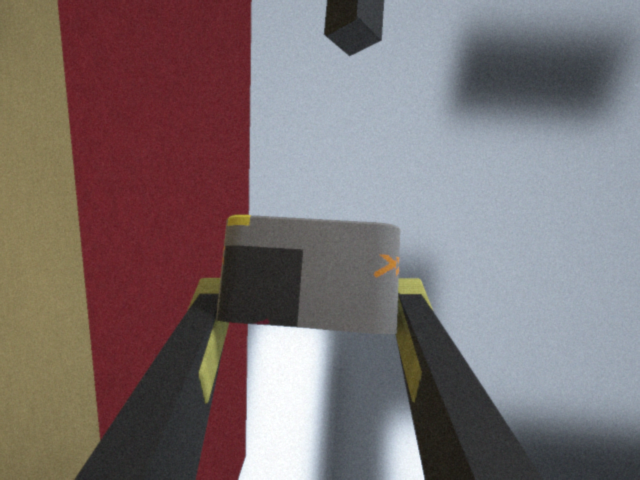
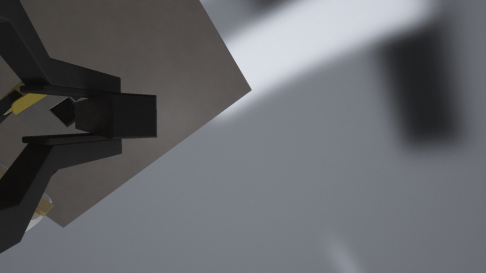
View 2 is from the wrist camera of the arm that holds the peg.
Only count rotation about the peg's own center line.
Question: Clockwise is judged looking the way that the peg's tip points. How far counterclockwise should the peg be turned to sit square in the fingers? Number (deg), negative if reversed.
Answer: 0
